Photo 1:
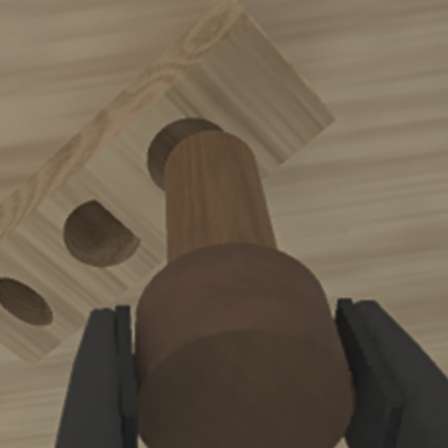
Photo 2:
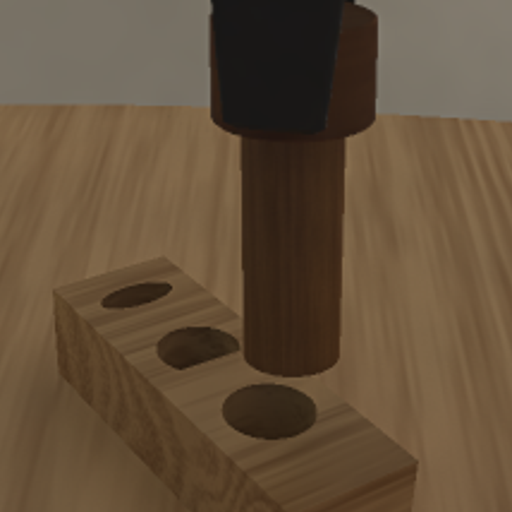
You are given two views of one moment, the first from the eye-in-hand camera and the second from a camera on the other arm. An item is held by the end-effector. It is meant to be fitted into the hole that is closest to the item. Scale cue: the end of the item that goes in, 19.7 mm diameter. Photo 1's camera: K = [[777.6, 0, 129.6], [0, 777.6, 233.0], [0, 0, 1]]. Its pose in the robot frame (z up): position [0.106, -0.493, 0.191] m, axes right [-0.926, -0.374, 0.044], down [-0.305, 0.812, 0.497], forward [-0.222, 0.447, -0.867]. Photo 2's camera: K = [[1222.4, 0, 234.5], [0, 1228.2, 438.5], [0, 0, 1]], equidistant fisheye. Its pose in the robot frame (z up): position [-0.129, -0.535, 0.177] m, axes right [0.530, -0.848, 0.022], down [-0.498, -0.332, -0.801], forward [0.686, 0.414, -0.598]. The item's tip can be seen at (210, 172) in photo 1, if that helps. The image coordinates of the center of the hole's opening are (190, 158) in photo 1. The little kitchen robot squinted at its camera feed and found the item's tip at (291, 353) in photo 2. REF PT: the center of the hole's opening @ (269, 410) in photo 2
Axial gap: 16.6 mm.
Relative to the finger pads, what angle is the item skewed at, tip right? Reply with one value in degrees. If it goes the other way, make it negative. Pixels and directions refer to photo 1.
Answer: 4
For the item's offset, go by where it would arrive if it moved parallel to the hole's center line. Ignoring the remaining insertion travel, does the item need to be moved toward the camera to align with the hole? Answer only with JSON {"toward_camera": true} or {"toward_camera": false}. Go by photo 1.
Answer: {"toward_camera": false}
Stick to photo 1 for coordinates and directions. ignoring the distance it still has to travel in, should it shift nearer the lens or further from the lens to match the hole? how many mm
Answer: further from the lens, 3.3 mm
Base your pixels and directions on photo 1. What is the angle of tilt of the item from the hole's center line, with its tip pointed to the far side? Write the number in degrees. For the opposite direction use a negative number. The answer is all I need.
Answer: -1
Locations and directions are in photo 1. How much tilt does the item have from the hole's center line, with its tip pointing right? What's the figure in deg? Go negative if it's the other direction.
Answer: 4
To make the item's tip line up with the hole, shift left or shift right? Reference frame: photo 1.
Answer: left
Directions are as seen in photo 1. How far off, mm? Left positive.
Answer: -3.5 mm
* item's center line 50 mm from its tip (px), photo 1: (230, 321)
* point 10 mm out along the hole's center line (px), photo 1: (195, 177)
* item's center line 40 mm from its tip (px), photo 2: (293, 167)
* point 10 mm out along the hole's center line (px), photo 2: (271, 371)
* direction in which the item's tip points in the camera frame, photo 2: [0.01, 0.84, 0.54]
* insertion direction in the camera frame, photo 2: [-0.02, 0.80, 0.60]
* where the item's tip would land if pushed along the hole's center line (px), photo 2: (287, 419)
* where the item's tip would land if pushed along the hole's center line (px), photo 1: (201, 142)
